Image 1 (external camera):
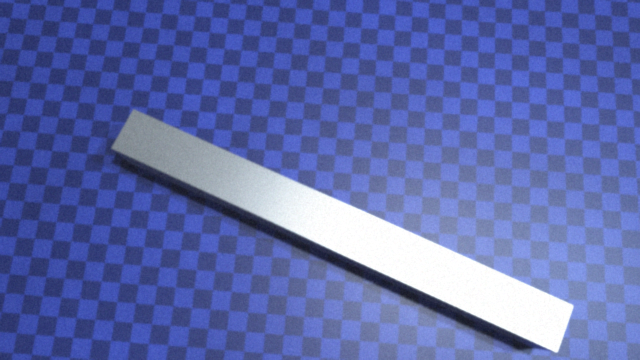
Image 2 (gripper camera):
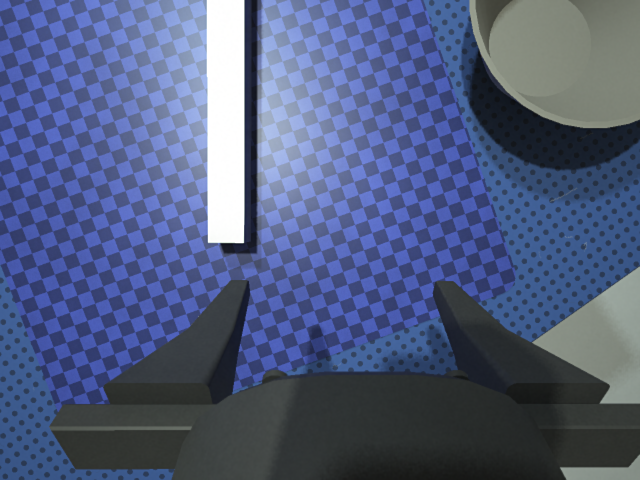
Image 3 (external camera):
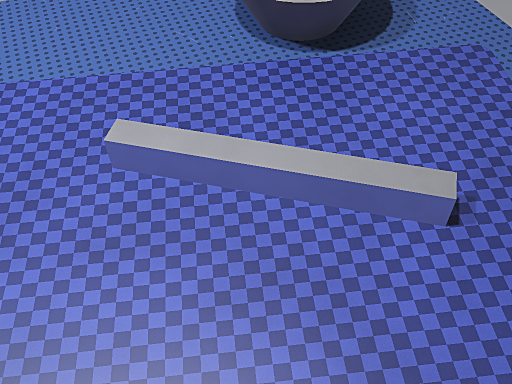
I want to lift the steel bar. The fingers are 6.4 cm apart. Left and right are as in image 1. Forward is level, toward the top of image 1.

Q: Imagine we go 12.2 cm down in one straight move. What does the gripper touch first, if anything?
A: Nothing
